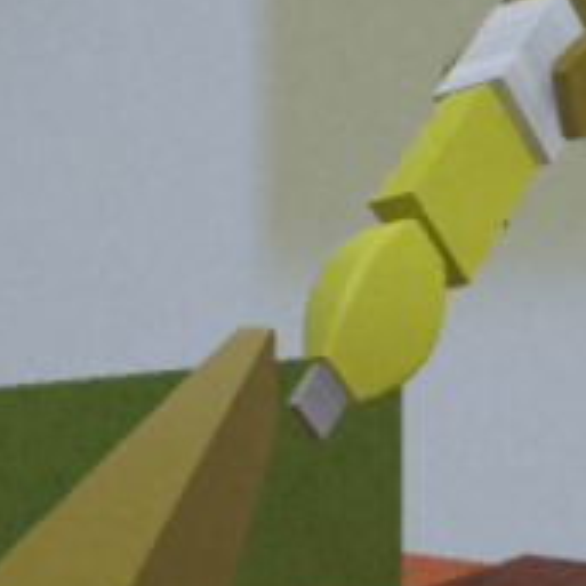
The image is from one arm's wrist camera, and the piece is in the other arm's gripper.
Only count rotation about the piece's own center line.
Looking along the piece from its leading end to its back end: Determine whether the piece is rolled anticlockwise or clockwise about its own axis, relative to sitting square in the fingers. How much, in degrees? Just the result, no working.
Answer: 13° anticlockwise

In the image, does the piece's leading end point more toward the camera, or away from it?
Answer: toward
